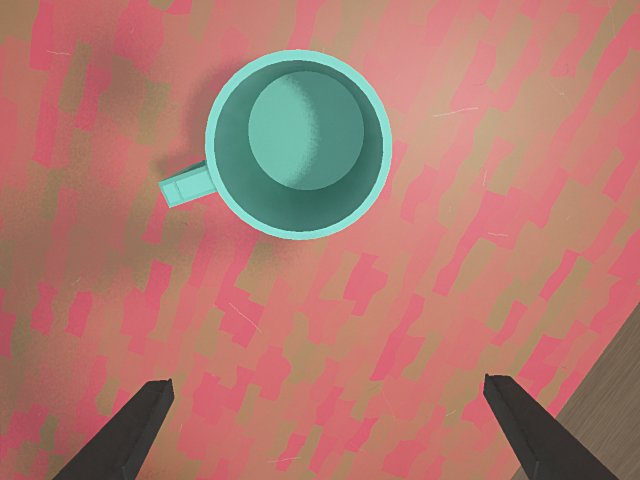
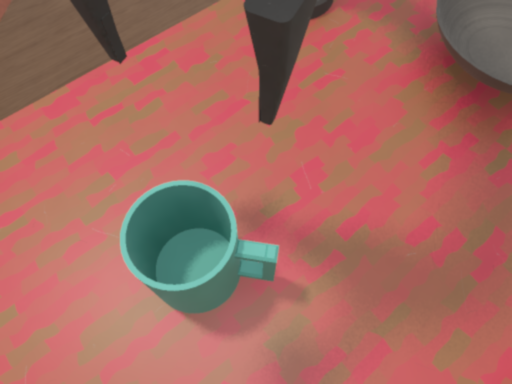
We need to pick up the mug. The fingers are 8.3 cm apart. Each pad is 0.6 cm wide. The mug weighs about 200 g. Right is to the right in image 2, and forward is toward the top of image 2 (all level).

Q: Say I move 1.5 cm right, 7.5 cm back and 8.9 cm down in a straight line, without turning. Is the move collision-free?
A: Yes
